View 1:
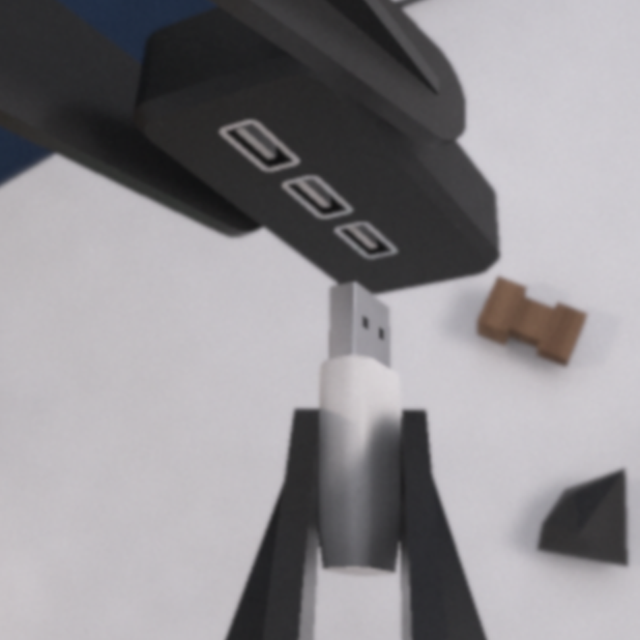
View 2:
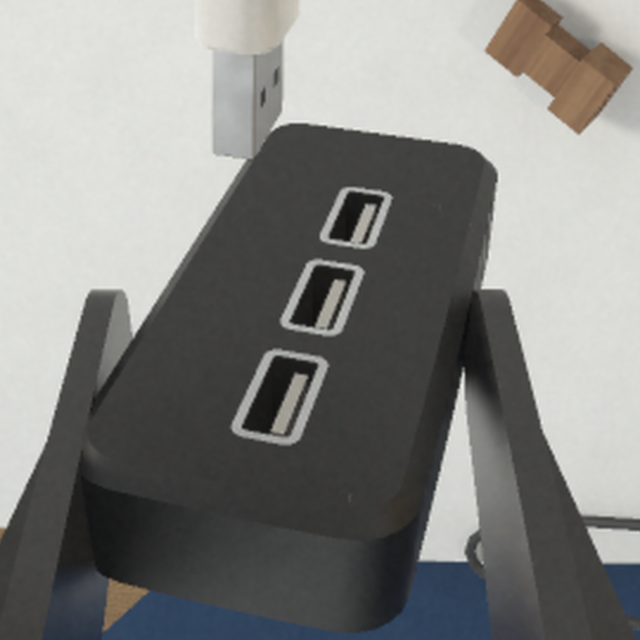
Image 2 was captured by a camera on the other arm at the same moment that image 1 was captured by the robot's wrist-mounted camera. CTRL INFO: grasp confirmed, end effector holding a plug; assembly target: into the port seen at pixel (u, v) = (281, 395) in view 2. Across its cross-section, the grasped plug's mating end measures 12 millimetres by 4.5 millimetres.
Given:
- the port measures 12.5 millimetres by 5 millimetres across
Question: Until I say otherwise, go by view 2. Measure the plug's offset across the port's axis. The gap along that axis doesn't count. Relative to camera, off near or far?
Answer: Far
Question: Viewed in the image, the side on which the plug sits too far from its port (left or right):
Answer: Left
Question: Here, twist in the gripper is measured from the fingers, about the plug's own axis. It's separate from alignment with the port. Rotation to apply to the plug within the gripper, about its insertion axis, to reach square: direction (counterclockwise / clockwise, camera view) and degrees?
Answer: clockwise, 27.6°
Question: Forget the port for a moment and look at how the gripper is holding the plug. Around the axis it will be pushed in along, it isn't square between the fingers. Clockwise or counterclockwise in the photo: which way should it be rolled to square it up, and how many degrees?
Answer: clockwise, 27.6 degrees
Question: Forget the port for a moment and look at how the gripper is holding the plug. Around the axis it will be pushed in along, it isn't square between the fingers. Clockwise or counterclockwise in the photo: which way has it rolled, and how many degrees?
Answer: counterclockwise, 27.6 degrees
